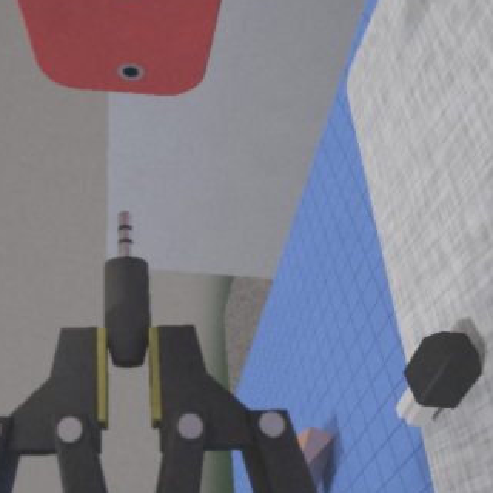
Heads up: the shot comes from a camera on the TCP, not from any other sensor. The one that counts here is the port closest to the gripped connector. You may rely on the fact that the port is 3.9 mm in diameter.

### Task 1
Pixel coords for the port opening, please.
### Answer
(130, 72)
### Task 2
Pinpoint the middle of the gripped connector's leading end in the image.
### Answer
(124, 213)
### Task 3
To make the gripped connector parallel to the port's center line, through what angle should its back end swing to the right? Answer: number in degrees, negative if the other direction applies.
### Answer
-5
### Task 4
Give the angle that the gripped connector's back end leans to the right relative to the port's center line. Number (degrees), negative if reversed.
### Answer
5
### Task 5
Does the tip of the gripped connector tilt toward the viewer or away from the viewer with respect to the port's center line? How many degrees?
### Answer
14 degrees away
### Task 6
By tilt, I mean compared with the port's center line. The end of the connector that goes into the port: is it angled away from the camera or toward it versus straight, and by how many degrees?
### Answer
Away from the camera, 14°
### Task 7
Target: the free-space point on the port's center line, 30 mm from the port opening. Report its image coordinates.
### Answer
(120, 192)
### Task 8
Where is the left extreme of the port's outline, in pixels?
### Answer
(122, 71)
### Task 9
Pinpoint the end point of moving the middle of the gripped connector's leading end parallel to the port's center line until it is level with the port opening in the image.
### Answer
(136, 76)
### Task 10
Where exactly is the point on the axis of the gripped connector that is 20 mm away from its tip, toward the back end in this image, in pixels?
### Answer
(126, 290)
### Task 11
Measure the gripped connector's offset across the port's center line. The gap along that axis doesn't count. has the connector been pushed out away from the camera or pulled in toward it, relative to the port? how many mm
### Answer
pushed out away from the camera, 1 mm
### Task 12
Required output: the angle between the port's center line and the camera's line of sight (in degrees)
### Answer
57
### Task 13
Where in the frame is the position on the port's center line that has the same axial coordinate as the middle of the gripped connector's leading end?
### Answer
(118, 210)
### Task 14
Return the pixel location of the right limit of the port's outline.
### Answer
(139, 73)
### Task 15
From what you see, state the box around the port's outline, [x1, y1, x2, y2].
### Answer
[122, 66, 138, 77]
